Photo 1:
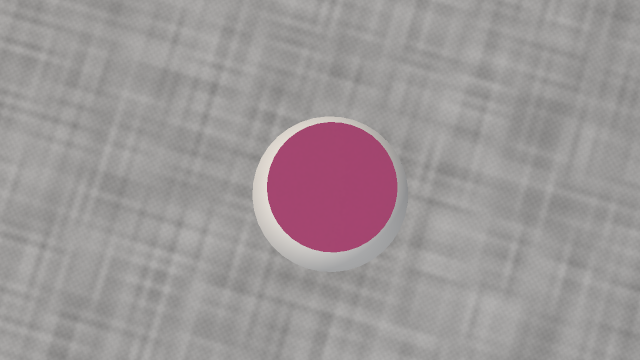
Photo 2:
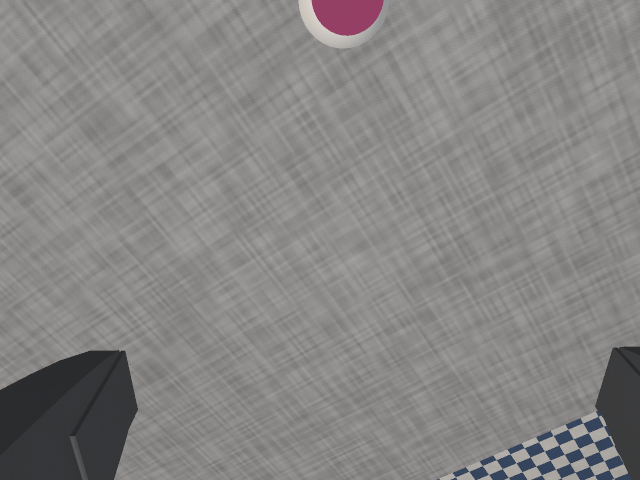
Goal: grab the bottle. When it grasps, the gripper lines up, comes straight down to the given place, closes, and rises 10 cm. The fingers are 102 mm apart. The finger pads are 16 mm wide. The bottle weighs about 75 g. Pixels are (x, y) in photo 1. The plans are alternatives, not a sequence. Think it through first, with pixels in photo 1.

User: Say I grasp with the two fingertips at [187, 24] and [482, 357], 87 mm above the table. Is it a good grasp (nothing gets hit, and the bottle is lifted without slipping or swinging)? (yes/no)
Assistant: Way in: clear.
The fingers overlap it by 10 mm from their tips.
Width at the pads: 27 mm
Once gripped, the pads press on it head-on.
Weight: about 75 g
Center of mass: [329, 197], 1 mm horizontally from the middle of where it's gripped
The pads can hold that.
Answer: yes

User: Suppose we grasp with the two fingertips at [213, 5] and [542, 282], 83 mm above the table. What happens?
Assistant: Way in: clear.
The fingers overlap it by 15 mm from their tips.
Width at the pads: 25 mm
Once gripped, the pads press on it about 10° from head-on.
Weight: about 75 g
Center of mass: [329, 197], 11 mm horizontally from the middle of where it's gripped
The pads can hold that.
Answer: It's held firmly, and lifts cleanly.
